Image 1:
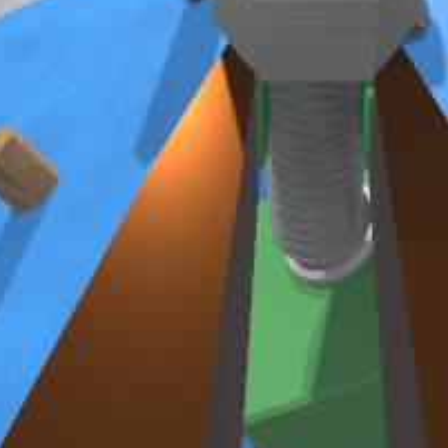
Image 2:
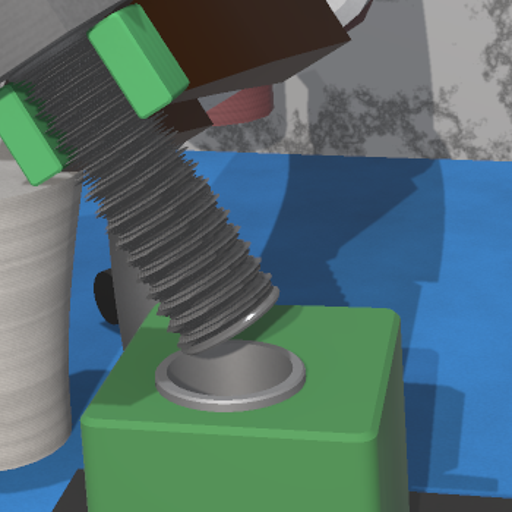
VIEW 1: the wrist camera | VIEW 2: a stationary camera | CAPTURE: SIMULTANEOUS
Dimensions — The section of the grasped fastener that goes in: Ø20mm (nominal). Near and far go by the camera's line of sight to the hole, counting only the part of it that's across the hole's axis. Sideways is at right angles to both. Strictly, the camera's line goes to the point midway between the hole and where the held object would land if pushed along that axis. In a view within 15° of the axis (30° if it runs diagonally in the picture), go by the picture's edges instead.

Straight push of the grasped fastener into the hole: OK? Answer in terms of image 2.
Not yet. Tilt the grasped fastener's upper end 29° right and 9° to the near side, pivoting on its tip. Shift the grasped fastener 1 mm left and 4 mm to the near side. Then push it straight in.
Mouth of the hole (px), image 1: (330, 226)
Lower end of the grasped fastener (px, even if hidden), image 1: (315, 225)
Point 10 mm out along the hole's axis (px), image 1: (307, 199)
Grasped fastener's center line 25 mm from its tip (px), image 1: (315, 142)
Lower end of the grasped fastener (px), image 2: (232, 323)
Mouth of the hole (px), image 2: (229, 368)
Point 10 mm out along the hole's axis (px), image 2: (225, 310)
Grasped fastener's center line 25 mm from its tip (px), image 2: (151, 196)
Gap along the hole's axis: 6 mm
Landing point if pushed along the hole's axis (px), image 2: (235, 359)
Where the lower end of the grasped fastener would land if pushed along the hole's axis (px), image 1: (329, 241)
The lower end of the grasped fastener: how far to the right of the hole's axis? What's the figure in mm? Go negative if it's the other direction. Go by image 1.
-2
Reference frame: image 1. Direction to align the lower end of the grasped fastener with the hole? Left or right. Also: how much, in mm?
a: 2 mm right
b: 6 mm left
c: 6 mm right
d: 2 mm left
a
